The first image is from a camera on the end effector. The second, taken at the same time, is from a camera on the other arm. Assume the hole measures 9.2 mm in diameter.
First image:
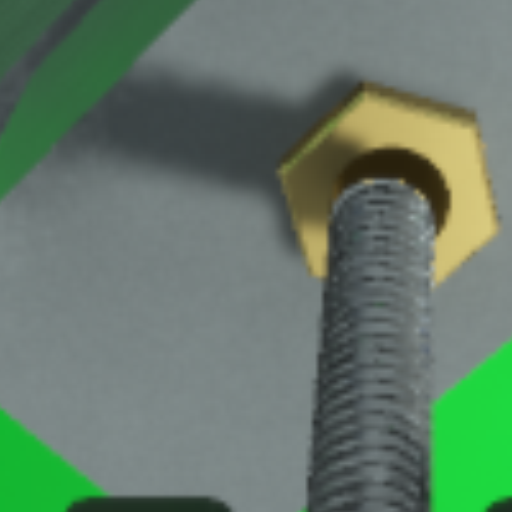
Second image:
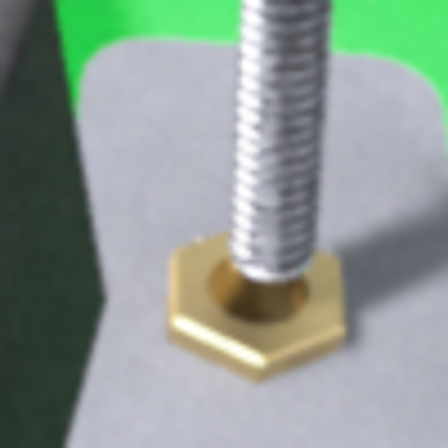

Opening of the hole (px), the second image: (259, 287)
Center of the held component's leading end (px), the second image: (272, 254)
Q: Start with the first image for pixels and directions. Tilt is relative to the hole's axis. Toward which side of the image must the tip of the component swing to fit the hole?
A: Left
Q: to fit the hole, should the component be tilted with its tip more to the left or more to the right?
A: left
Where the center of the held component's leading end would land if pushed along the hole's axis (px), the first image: (381, 200)
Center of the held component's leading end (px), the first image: (381, 221)
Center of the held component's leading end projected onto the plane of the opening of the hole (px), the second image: (266, 284)
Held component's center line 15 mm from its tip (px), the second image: (280, 118)
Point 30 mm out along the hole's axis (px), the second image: (307, 36)
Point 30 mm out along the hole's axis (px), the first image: (398, 394)
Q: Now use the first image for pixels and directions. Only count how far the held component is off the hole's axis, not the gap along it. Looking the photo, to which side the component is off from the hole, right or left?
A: Left
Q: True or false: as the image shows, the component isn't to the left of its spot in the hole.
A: False
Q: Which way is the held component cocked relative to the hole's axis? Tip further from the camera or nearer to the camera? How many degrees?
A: 8° nearer
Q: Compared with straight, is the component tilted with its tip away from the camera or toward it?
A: It's tilted with its tip toward the camera.
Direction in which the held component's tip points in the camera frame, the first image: [0.03, -0.69, 0.73]
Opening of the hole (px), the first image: (390, 203)
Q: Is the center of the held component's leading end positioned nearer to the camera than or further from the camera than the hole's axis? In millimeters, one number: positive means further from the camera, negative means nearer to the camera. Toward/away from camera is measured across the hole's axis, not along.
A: 0
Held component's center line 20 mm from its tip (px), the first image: (374, 383)
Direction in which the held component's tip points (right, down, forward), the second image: [-0.13, 0.84, 0.53]
